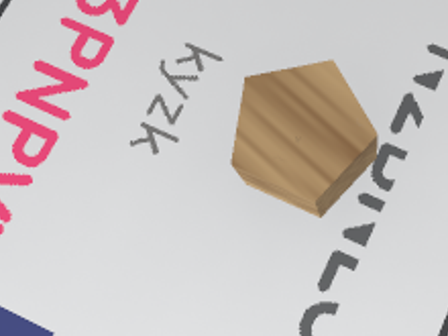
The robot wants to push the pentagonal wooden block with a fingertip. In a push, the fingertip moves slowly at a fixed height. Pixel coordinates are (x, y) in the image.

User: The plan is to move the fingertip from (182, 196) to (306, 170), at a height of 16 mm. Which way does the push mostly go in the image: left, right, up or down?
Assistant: right

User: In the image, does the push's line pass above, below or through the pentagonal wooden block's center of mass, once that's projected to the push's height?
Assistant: Below it

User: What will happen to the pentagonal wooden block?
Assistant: It slides, and turns counterclockwise by about 30° (seen from above).
